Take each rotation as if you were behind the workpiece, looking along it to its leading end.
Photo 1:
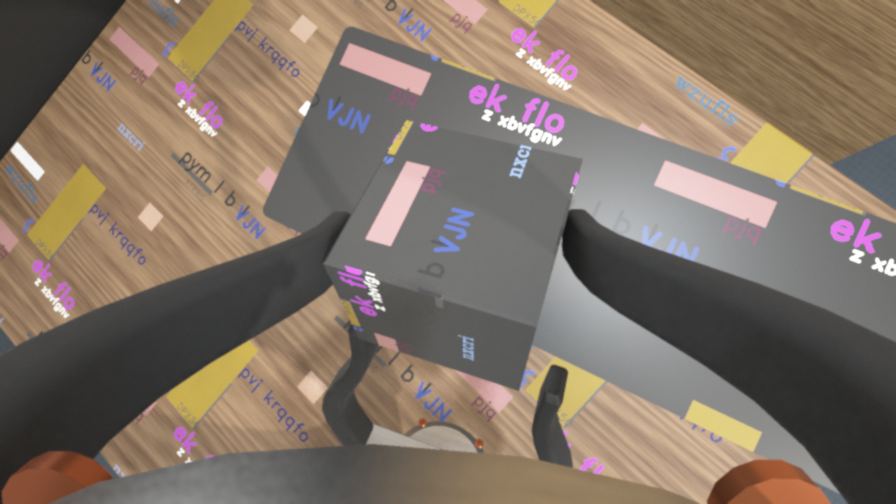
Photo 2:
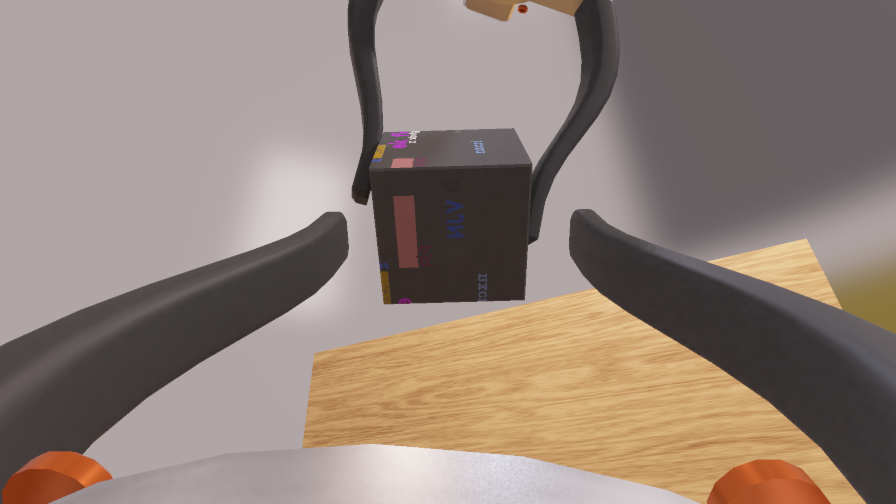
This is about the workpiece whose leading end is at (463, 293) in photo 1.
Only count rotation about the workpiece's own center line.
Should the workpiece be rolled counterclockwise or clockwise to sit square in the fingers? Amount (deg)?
Counterclockwise, 18°
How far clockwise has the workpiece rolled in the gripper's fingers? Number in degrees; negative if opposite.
18
